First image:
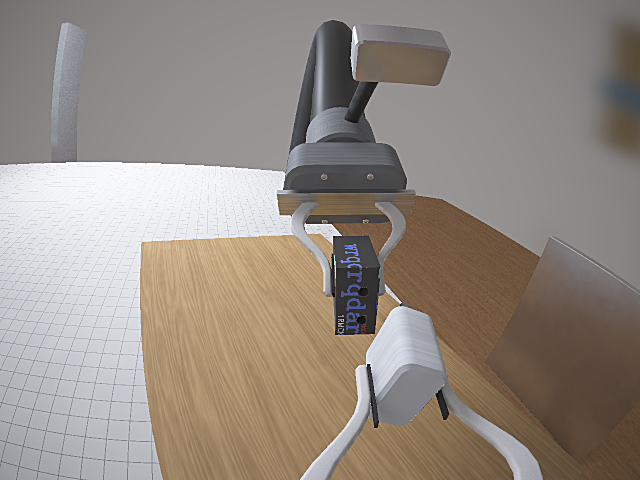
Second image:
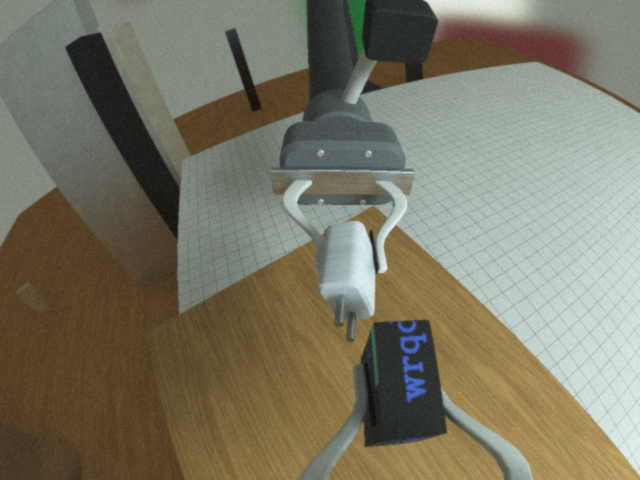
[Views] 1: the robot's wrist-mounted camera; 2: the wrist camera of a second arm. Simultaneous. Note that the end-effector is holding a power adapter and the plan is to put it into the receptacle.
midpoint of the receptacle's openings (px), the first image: (362, 306)
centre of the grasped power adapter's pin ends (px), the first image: (395, 318)
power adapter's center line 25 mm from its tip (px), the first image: (399, 348)
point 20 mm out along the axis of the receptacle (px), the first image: (367, 329)
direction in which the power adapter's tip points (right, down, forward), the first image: [0.13, -0.36, 0.92]
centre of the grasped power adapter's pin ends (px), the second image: (344, 333)
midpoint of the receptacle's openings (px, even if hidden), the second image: (383, 342)
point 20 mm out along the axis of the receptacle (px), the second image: (379, 305)
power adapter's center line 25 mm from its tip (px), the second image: (348, 289)
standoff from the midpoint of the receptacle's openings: 6.9 mm
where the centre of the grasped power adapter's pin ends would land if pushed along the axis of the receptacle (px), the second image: (345, 346)
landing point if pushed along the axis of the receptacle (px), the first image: (393, 311)
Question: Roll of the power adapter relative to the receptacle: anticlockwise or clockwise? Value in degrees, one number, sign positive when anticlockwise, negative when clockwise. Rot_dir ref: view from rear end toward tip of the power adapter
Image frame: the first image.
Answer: -20.6
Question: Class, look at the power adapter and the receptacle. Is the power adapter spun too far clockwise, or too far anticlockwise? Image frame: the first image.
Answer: clockwise
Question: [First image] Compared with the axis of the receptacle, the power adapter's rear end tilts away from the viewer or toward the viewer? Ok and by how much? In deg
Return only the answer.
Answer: 2.6° toward
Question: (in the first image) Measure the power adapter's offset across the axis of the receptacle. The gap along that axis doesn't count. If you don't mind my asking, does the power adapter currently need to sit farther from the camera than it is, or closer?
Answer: closer
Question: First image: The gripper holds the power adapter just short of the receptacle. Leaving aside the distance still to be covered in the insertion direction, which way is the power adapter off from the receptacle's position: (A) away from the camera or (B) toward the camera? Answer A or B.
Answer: A
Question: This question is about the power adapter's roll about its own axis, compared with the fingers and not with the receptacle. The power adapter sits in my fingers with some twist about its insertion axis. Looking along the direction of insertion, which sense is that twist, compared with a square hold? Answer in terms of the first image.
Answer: Clockwise
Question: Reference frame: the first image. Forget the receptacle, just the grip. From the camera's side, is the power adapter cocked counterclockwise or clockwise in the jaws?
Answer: clockwise
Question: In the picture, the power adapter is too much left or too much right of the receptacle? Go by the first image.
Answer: Too much right
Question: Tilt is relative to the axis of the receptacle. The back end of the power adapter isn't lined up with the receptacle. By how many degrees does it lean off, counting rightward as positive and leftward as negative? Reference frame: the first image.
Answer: -6.4°
